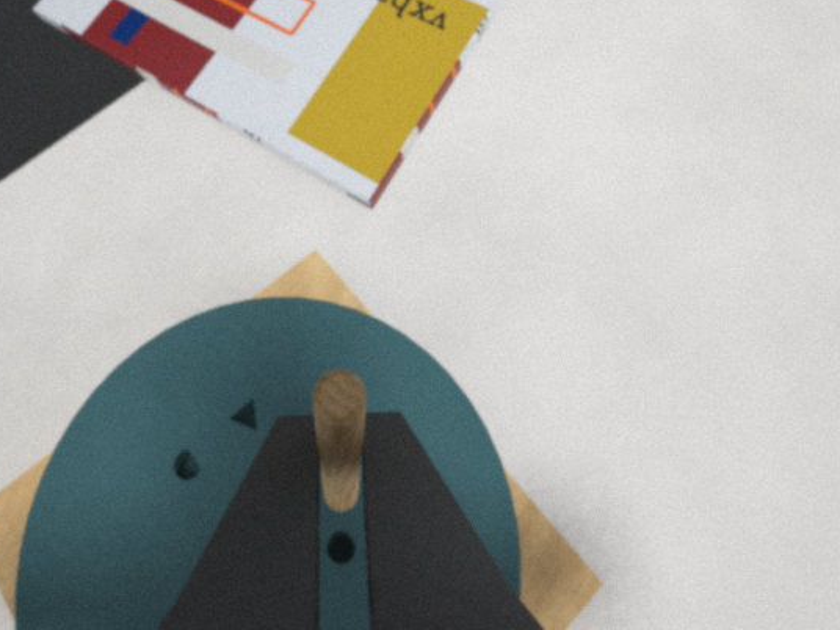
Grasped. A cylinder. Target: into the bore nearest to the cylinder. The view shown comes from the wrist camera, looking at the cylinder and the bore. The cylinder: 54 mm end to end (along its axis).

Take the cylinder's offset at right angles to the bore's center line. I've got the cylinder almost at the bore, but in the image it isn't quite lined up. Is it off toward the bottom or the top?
bottom
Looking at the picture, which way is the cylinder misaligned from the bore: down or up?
Down
